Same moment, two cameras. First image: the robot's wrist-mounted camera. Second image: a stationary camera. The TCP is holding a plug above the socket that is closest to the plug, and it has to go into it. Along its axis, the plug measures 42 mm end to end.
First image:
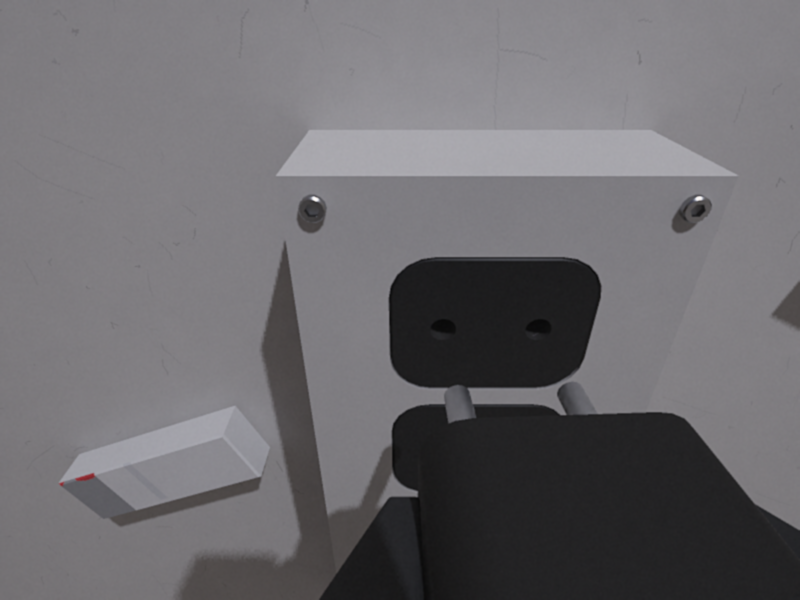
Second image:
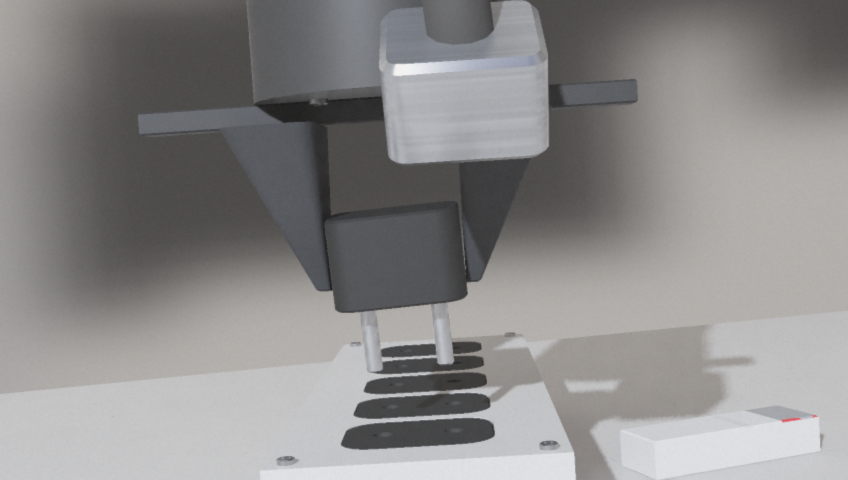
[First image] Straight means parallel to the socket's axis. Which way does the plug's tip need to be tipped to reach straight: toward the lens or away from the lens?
Toward the lens, by 2°.
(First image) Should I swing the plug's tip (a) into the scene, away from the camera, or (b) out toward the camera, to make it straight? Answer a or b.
b
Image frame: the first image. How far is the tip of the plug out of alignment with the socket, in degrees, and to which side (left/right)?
4 degrees, left
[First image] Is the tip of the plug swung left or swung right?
It's swung left.
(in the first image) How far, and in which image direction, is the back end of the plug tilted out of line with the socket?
4° to the right
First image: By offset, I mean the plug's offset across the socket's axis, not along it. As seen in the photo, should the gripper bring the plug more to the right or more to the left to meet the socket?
It should bring it more to the left.
